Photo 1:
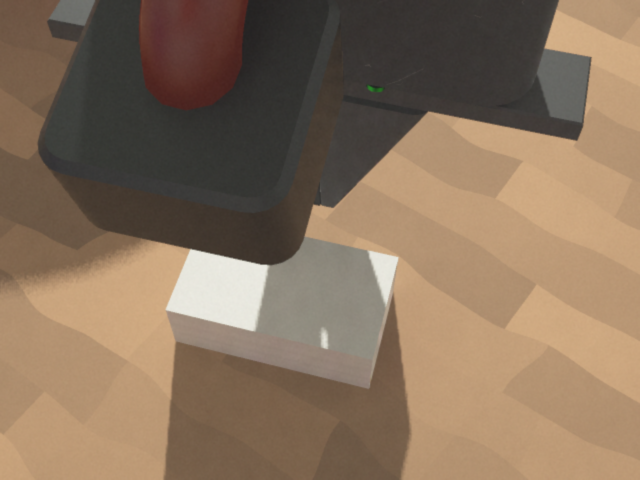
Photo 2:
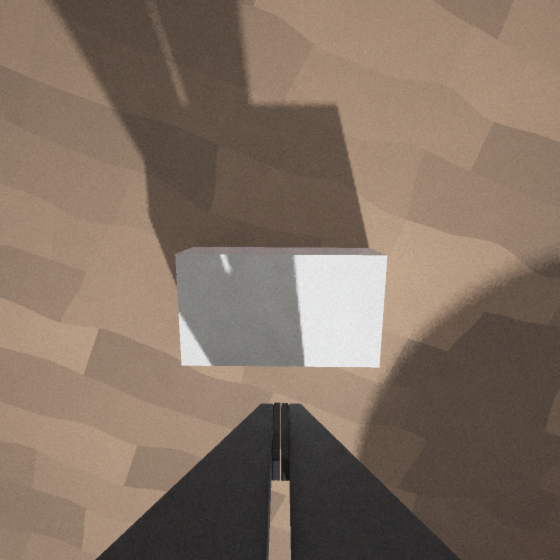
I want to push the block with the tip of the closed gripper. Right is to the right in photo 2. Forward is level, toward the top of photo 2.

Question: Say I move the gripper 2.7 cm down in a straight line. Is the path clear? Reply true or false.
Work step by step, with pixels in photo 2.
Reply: Path of the gripper's tip: (280, 411) to (281, 371)
Height above the table: 1.3 cm to -1.3 cm
After 1.3 cm, a finger hits the table at (285, 396).
Answer: false
